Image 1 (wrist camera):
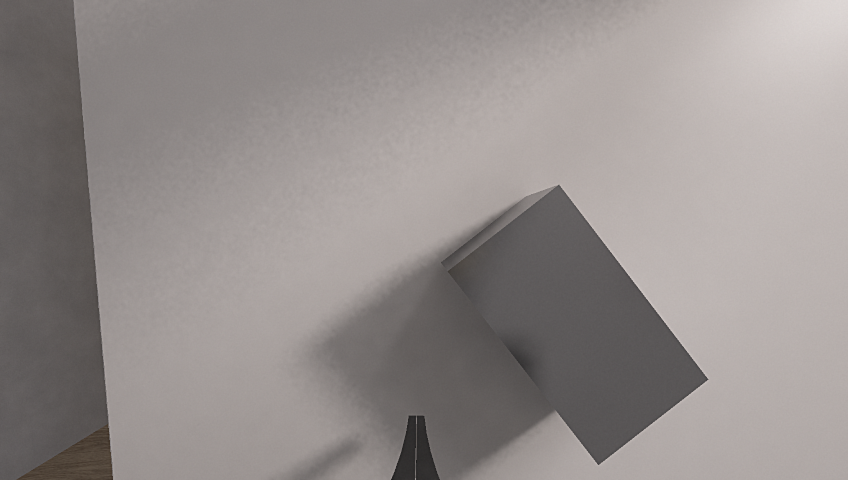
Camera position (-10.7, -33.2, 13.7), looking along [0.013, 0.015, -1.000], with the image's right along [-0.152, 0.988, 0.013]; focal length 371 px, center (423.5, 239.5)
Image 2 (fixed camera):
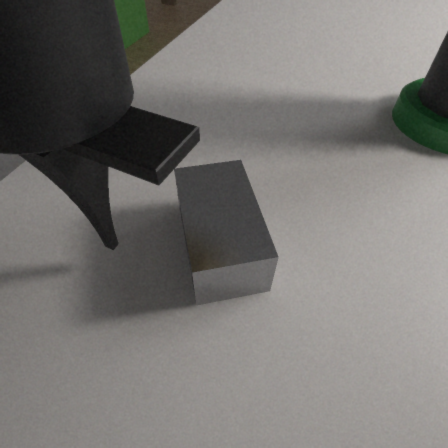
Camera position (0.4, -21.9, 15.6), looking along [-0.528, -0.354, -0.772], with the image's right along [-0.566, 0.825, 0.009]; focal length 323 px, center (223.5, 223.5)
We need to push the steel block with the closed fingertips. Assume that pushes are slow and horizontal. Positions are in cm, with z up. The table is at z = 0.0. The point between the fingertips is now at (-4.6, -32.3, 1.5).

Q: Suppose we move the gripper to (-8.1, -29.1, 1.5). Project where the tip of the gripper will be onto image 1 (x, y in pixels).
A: (529, 331)

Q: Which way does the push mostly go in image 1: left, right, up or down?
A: right

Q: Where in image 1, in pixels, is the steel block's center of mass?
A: (557, 313)

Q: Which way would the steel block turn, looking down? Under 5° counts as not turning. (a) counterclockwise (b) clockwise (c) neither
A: c
